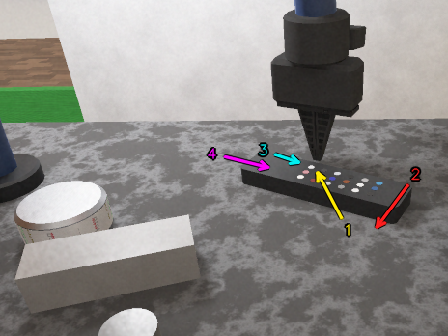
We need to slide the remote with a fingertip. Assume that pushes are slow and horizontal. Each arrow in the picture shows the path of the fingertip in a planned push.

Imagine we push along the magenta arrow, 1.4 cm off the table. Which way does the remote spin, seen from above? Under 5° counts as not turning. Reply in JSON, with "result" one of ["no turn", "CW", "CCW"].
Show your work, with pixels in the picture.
The push goes from (225, 156) to (267, 167).
In the picture, it goes mostly right.
The center of mass is at (322, 184).
The push's line passes through the center of mass.
Pushing right, through the center of mass, slides it with almost no turn.
Answer: {"result": "no turn"}
